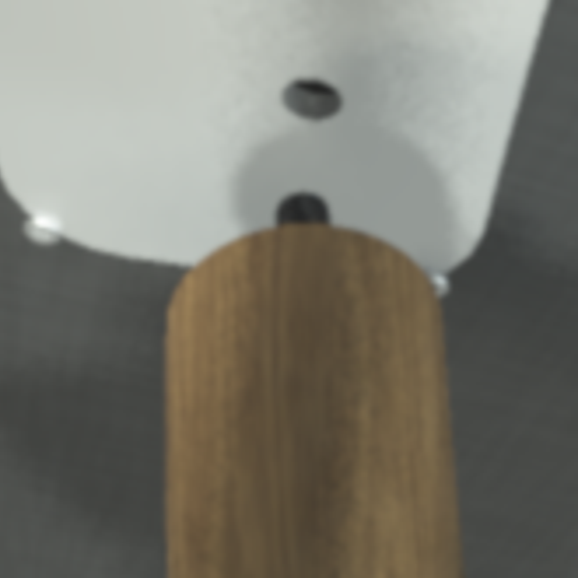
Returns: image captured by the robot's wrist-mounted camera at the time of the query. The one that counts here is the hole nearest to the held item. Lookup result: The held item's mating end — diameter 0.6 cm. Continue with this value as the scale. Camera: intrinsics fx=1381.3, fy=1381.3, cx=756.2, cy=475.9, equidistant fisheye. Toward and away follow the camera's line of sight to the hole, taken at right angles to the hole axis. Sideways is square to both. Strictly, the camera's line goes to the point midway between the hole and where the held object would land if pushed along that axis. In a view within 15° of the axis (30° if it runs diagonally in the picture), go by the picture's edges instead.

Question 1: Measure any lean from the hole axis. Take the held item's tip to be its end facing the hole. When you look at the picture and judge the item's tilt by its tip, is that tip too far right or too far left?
The tip is too far left.

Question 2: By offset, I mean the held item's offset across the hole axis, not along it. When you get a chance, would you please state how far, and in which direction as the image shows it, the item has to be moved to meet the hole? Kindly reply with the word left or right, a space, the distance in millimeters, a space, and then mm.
left 1.7 mm

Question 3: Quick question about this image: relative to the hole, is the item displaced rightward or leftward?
It's displaced rightward.

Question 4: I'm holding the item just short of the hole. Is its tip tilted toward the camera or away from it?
Away from the camera.

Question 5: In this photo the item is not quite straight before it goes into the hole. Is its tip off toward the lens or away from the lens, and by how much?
Away from the lens, 13.8°

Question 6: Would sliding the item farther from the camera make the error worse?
No

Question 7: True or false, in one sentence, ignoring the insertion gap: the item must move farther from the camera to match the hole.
True, it must move farther from the camera.
